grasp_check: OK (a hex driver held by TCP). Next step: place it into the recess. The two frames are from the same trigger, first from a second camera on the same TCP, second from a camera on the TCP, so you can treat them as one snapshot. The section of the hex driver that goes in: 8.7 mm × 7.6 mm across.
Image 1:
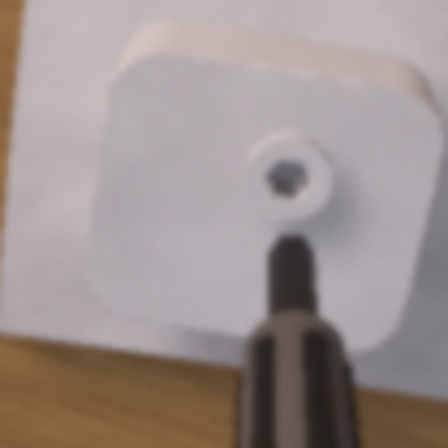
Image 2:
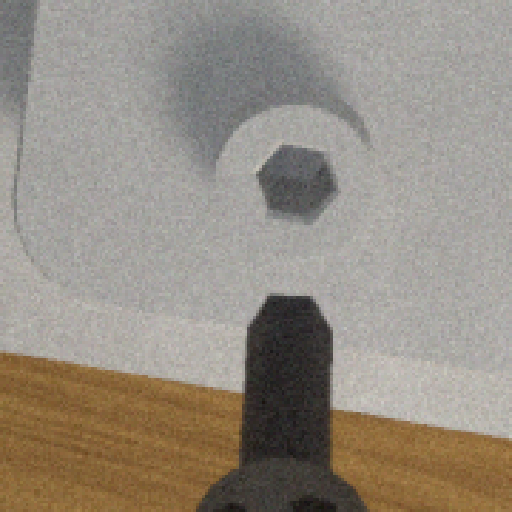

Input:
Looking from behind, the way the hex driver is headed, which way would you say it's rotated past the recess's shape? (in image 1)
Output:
Counterclockwise.

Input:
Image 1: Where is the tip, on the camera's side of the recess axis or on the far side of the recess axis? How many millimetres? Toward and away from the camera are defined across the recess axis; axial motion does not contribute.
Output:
0 mm

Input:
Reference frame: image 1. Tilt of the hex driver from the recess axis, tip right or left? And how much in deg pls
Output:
left, 1°

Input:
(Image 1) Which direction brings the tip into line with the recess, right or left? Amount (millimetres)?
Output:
left, 1 mm
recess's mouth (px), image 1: (288, 181)
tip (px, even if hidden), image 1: (291, 251)
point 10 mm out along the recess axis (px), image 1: (288, 198)
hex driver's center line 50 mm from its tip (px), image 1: (295, 387)
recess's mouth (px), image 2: (295, 183)
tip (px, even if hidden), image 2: (289, 326)
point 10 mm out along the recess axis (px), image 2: (295, 221)
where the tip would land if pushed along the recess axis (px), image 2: (290, 179)
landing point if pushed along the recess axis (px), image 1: (291, 182)
